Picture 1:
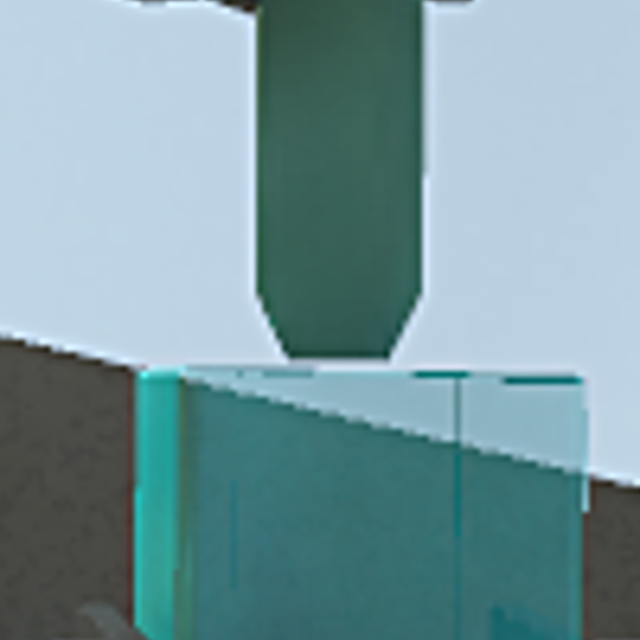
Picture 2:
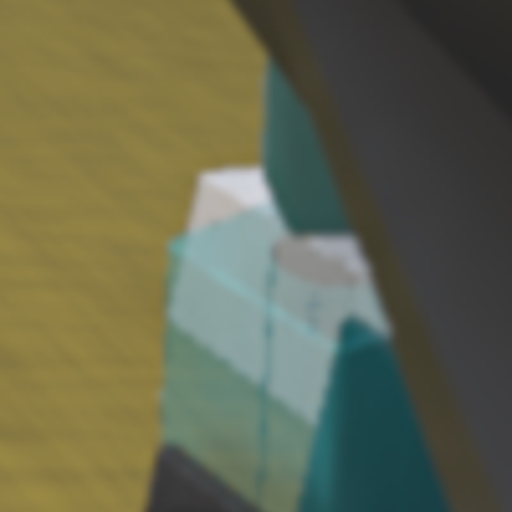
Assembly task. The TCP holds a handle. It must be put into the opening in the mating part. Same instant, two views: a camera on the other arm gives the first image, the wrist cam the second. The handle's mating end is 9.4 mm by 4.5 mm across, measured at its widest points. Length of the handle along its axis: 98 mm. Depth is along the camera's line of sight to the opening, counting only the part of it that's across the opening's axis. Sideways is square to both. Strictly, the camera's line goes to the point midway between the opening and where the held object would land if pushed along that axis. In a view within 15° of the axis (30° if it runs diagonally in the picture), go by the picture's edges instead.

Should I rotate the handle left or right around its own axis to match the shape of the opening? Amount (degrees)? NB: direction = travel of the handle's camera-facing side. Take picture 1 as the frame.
right, 30°

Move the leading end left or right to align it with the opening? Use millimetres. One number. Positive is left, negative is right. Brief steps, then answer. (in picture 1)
Leading end at (337, 361), opening at (347, 372)
Gap along the axis ≈ 0.7 mm
Pushed straight in, it lands at (337, 372)
Its miss has a component of 10.5 px left
Scale that way ≈ 18.52 px/mm
Offset = 10.5 / 18.52 = 0.6 mm
Answer: -0.6

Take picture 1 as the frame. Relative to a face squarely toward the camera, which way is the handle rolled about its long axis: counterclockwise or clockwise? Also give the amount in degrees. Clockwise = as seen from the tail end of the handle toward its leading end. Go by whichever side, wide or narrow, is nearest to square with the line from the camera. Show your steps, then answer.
Across its leading end, its midline runs from (288, 360) to (387, 361)
Square to the camera, that would run from (285, 360) to (389, 361)
So it's rolled about 17° clockwise
Answer: clockwise, 17°

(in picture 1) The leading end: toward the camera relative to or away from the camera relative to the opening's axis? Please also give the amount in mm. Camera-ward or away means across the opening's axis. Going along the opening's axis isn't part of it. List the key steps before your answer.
Picture 1: leading end at (337, 361), opening at (347, 372)
Picture 2: leading end at (321, 229), opening at (345, 250)
Let g be the gap along the axis, d the offset away from picture 1's camera, and s the offset to the right in picture 1
s ≈ -0.6 mm
In picture 1 it looks 0.7 mm out along the axis: 1.0 g - 0.02 d = 0.7
In picture 2 it looks -1.7 mm across the axis (right is positive): -0.63 d + 0.77 s = -1.7
Solving: g = 0.7 mm, d = 2.0 mm
Answer: away, 2.0 mm
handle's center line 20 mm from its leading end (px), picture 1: (339, 19)
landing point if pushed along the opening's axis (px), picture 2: (321, 237)

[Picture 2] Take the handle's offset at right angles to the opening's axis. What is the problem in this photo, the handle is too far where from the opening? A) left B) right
A

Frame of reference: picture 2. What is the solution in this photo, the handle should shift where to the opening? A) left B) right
B
